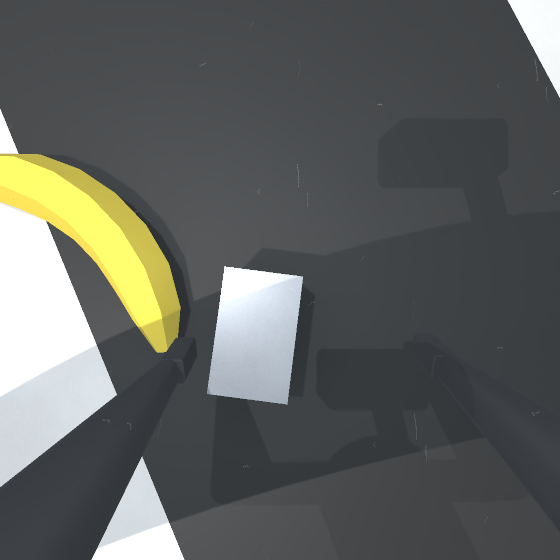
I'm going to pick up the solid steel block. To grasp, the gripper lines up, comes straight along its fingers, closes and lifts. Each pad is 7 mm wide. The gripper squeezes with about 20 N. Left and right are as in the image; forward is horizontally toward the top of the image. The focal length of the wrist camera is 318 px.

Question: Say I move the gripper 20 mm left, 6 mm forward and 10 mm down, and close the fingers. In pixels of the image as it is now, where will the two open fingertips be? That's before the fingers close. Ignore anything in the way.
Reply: (158, 331) and (358, 328)

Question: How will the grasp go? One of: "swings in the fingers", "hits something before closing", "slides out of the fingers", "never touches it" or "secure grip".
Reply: secure grip
